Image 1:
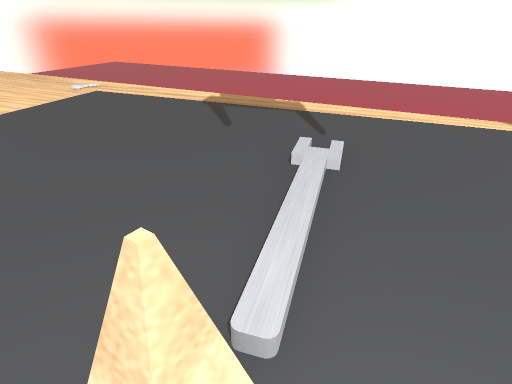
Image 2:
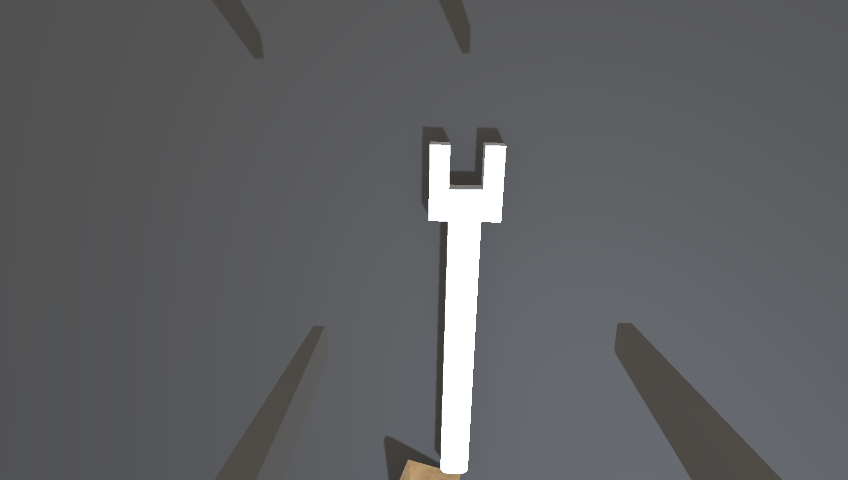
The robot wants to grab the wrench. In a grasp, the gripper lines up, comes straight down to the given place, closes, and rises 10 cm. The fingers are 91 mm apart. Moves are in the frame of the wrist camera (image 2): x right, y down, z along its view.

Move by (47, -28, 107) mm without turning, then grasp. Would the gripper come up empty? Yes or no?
Yes

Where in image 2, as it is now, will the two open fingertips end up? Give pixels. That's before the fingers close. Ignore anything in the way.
(453, 246) and (624, 243)

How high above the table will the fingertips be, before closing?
6 mm

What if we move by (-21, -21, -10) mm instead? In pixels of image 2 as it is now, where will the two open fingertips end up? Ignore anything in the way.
(250, 275) and (557, 271)

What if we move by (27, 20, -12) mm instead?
(412, 413) and (725, 412)

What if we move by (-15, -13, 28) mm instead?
(302, 289) and (545, 286)

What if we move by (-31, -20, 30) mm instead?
(259, 269) and (500, 266)

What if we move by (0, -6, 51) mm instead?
(350, 300) and (568, 297)

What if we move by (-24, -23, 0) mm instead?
(253, 265) and (540, 261)

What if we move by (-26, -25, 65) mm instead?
(296, 253) and (499, 250)

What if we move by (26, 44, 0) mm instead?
(410, 477) and (700, 476)
